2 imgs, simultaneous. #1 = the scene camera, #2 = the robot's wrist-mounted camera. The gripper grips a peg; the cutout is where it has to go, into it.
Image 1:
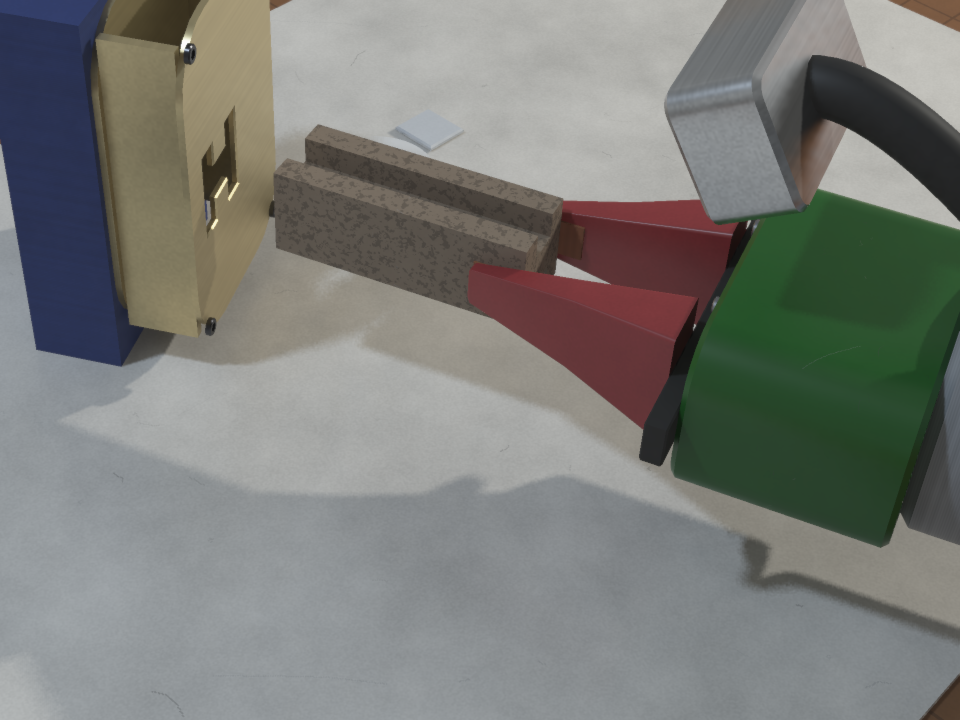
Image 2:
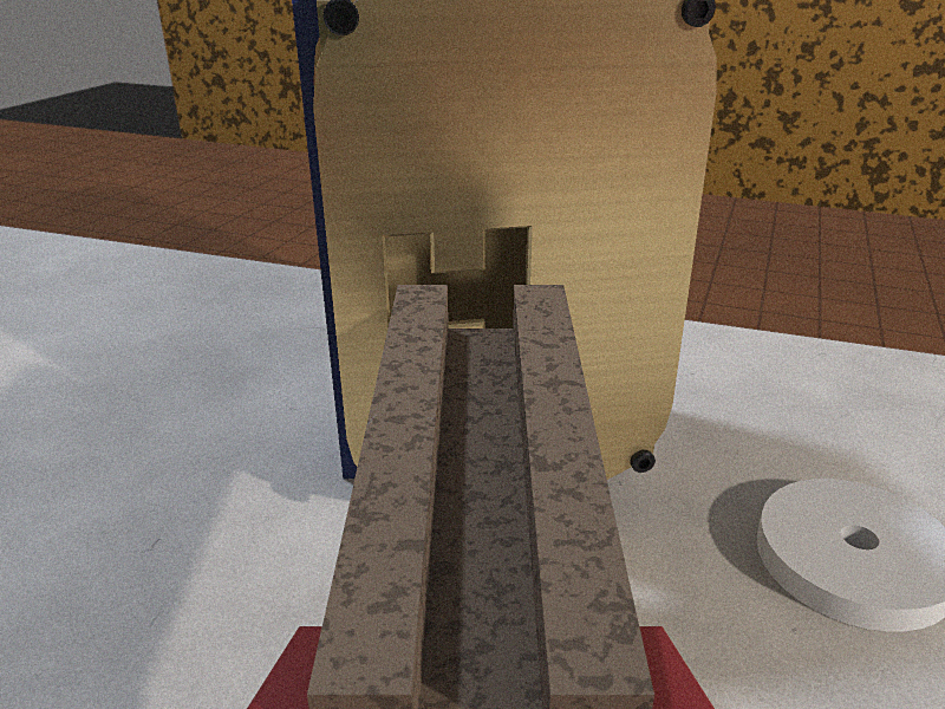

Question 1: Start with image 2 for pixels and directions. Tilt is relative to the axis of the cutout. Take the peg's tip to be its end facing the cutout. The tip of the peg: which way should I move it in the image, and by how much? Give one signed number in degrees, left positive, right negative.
10°
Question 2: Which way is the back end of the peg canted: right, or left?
It's canted left.
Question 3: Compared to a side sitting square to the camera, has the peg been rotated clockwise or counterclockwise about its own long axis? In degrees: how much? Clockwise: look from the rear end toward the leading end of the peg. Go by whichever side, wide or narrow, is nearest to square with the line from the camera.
0°
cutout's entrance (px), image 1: (221, 171)
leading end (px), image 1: (296, 186)
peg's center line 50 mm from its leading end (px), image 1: (463, 238)
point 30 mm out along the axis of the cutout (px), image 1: (325, 191)
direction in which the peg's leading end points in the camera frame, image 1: [-0.92, -0.31, 0.26]
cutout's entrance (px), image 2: (459, 299)
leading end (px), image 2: (480, 356)
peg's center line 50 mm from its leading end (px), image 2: (480, 588)
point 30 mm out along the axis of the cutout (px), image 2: (490, 381)
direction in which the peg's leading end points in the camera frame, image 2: [0.00, -0.49, 0.87]
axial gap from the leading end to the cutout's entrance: 2.19 cm
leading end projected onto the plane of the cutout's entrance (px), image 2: (459, 299)
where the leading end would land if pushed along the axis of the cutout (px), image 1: (221, 172)
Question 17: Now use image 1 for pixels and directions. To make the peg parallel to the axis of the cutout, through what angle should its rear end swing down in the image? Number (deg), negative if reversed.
-7
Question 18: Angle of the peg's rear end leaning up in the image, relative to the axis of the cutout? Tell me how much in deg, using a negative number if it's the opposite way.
-7
